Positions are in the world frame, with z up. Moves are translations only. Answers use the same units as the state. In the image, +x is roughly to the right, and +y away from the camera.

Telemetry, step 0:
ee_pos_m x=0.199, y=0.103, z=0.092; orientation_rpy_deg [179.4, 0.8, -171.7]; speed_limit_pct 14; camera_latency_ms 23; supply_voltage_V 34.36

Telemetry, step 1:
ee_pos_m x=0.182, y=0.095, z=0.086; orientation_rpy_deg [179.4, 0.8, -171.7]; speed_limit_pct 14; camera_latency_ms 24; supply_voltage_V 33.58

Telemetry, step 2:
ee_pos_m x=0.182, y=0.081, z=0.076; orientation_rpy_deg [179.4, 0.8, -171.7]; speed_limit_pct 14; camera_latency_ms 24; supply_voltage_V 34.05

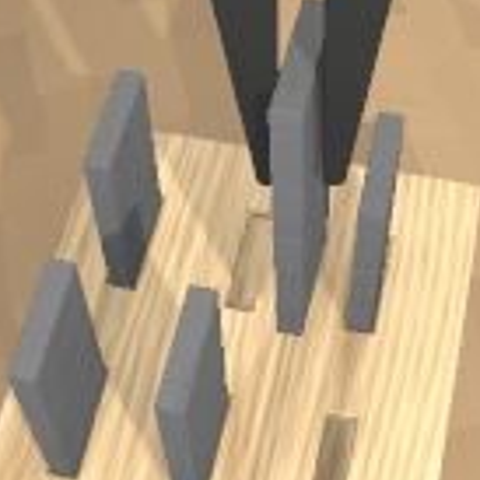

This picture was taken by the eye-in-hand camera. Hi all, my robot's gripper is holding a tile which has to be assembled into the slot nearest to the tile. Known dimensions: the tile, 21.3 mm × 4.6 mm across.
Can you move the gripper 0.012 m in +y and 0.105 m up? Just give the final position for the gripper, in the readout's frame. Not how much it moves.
x=0.182, y=0.093, z=0.181
